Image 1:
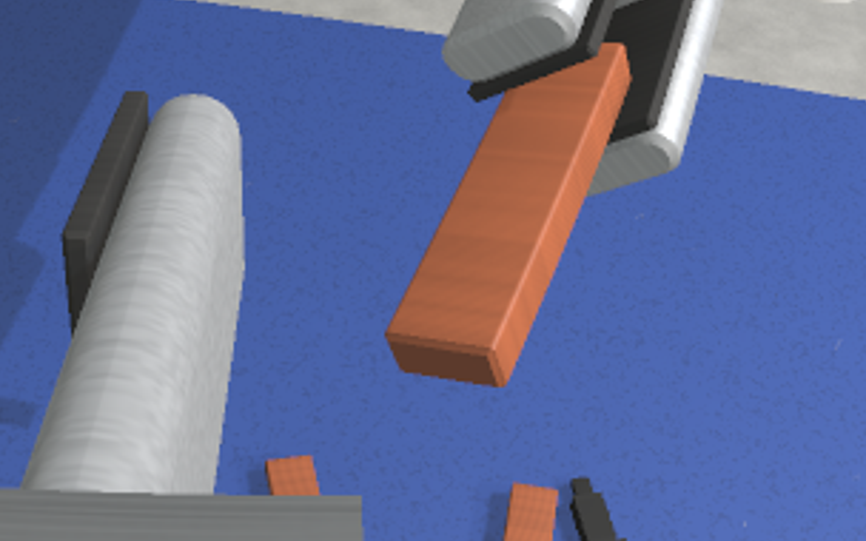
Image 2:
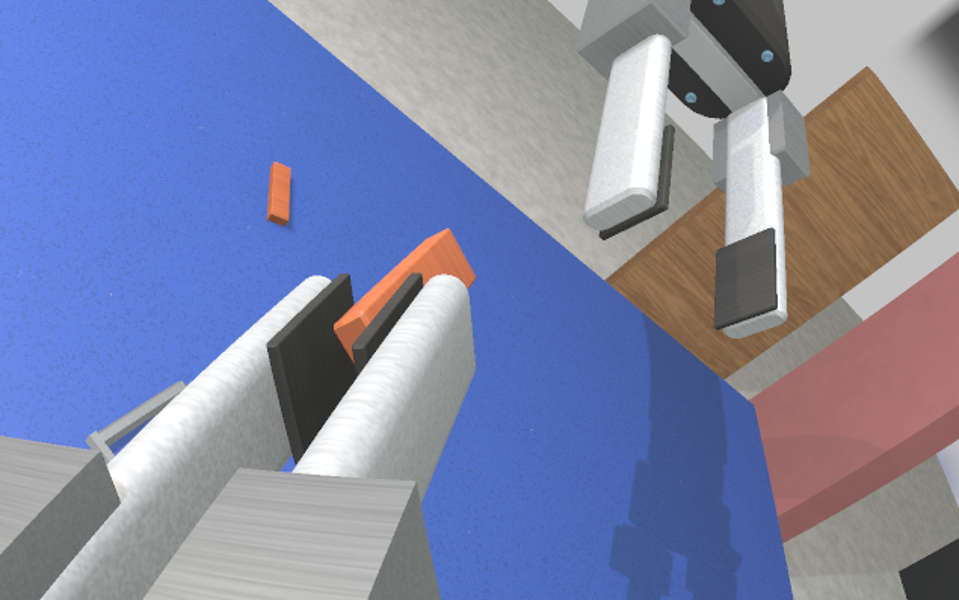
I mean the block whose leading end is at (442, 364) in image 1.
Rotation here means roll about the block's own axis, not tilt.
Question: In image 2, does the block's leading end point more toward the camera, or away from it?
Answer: away
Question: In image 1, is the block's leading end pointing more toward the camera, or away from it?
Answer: toward
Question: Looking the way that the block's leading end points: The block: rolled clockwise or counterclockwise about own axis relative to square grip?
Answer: counterclockwise
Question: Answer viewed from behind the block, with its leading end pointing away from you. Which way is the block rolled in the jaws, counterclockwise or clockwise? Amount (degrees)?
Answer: counterclockwise, 25 degrees
